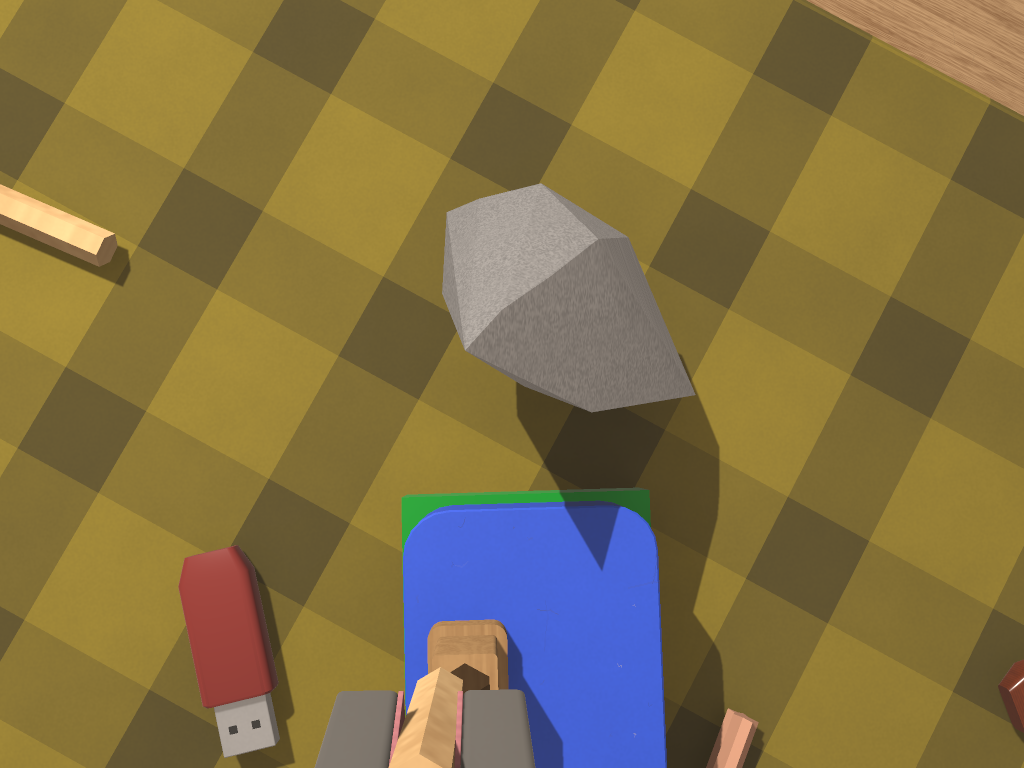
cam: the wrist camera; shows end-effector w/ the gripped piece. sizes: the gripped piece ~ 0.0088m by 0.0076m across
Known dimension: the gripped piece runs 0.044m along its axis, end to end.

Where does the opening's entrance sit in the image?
(465, 691)
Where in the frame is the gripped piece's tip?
(440, 693)
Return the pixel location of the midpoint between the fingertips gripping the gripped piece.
(431, 721)
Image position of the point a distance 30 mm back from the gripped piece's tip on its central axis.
(427, 753)
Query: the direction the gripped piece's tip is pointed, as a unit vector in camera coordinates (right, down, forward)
[-0.02, 0.08, 1.00]
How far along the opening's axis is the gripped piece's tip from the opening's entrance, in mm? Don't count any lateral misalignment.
Hard to tell when looking along the axis: about 0 to 10 mm. A side view would settle it.
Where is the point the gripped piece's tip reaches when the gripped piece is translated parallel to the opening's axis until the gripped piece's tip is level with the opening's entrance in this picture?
(442, 682)
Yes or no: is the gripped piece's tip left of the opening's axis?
Yes
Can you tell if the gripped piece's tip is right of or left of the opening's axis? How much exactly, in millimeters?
Left, 4 mm
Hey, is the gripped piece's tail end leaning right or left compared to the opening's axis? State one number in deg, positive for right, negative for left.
0
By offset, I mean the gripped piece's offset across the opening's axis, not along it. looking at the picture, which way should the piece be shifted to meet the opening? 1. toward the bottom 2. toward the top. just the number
1
